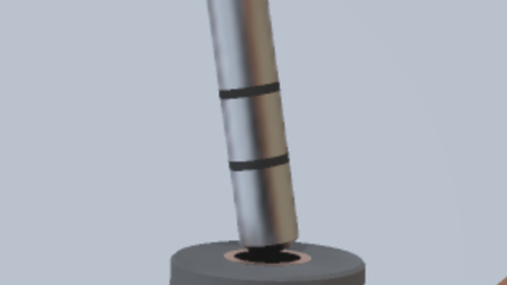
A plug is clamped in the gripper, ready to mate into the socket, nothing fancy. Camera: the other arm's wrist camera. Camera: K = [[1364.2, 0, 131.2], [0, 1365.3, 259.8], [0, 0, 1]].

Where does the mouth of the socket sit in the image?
(267, 257)
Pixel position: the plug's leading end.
(270, 248)
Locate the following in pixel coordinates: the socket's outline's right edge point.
(301, 258)
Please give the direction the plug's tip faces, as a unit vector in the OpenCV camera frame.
[0.15, 0.97, 0.18]
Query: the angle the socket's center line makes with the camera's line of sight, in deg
79°
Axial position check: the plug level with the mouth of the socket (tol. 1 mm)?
Yes
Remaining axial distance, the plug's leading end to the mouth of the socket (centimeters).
0.05 cm
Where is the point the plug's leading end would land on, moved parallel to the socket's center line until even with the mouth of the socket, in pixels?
(270, 252)
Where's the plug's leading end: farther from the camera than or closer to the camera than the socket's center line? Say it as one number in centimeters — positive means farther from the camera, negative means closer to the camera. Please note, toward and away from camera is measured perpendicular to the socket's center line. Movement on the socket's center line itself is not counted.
0.25
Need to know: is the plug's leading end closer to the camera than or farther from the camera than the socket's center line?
Farther
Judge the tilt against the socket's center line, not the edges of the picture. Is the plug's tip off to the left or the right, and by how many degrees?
The right, 9°
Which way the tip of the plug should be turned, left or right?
It should be turned to the left.
